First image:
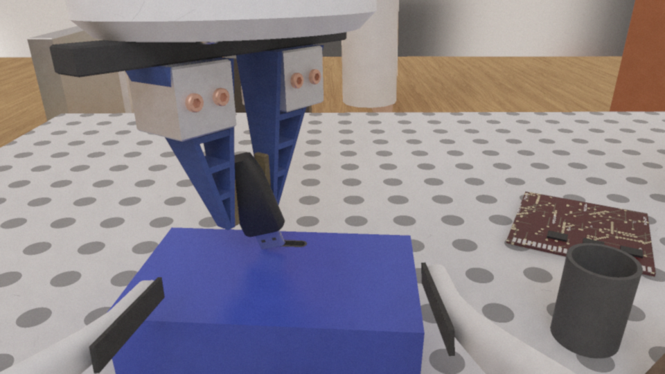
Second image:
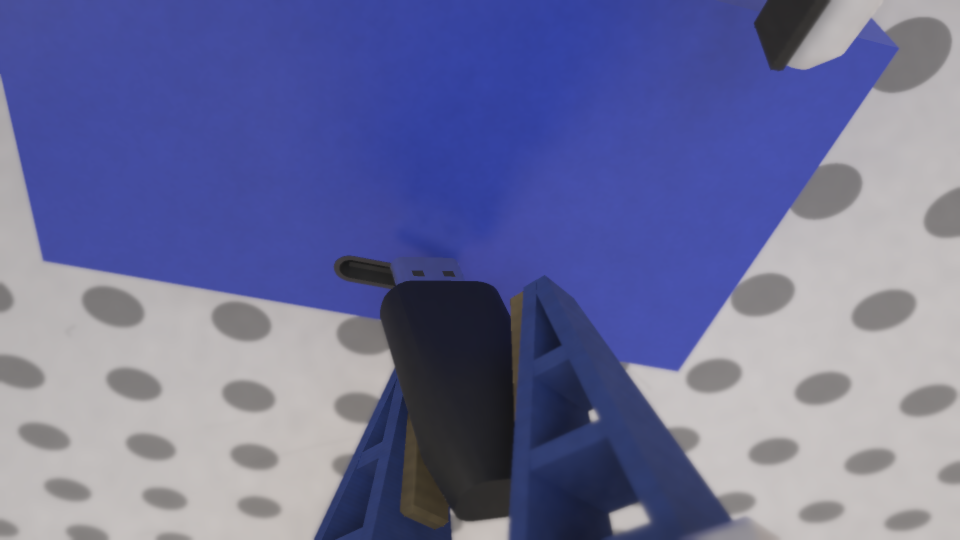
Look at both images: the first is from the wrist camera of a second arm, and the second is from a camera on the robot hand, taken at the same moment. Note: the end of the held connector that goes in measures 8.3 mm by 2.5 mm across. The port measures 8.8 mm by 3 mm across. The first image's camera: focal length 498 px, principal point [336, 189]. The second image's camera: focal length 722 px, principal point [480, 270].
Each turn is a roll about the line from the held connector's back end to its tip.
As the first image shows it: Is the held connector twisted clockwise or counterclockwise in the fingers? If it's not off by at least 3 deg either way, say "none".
Counterclockwise

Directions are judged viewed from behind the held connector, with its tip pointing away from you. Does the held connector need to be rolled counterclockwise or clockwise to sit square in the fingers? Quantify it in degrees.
Clockwise, 30 deg

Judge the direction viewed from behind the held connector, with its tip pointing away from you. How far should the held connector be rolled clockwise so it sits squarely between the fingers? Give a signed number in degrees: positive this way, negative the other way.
30

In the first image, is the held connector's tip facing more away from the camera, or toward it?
Away
